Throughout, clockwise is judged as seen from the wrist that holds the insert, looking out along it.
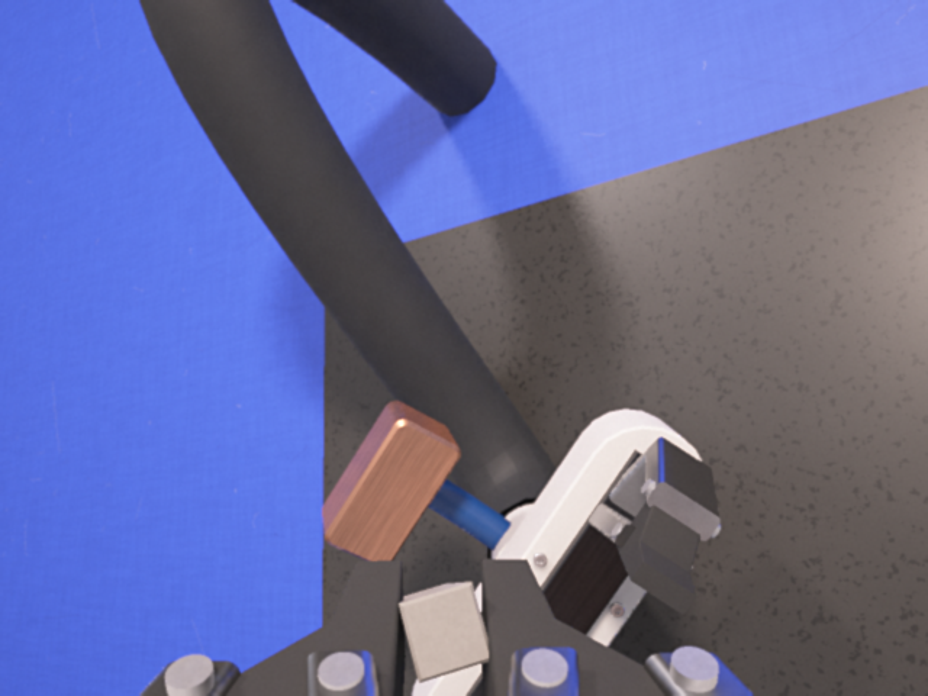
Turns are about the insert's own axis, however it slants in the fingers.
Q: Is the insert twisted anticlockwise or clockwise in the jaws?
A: anticlockwise
